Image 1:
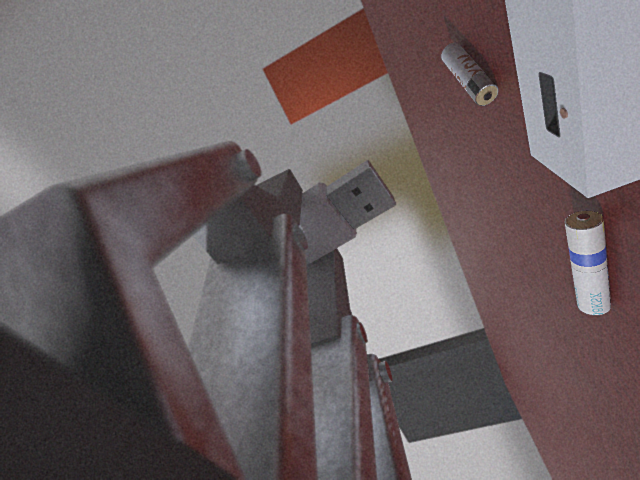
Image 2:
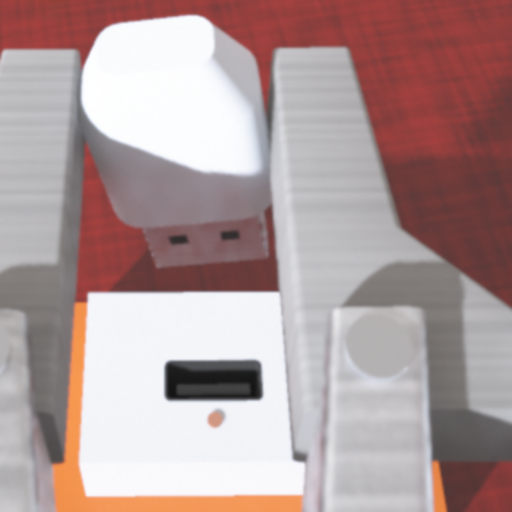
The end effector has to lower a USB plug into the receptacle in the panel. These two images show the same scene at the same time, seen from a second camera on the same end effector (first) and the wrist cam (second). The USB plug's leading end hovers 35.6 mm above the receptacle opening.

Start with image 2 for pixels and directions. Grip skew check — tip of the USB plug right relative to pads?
Yes
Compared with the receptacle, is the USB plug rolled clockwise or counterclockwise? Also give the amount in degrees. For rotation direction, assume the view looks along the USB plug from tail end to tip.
0 degrees
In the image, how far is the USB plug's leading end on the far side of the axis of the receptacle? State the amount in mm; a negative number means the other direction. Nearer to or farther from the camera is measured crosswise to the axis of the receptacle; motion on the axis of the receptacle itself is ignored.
0.5
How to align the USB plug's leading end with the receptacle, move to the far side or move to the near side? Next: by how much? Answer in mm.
Near side, 0.5 mm
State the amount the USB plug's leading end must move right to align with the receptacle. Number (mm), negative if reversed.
1.0
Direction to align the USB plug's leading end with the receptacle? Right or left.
Right
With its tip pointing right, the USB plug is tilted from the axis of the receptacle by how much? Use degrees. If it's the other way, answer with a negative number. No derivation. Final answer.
9
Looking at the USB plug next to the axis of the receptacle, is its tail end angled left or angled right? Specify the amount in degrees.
Left, 9 degrees
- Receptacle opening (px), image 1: (549, 105)
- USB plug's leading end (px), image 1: (382, 182)
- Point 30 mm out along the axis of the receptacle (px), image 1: (405, 169)
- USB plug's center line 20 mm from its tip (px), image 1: (313, 225)
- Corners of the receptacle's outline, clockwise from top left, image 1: (539, 72), (553, 77), (559, 136), (546, 129)
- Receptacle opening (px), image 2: (213, 380)
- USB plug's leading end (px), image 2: (211, 244)
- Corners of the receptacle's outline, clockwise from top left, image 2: (166, 362), (259, 361), (261, 398), (166, 399)
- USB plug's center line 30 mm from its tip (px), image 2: (162, 75)
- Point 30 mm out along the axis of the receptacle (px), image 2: (219, 274)
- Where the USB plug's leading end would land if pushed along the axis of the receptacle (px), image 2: (205, 376)
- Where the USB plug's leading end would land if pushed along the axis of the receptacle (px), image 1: (548, 109)
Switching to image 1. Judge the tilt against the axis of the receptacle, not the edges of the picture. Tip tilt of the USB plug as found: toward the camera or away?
As found, the tip is tilted 5° toward the camera.
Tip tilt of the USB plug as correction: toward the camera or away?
As correction, the tip should be tilted 5° away from the camera.
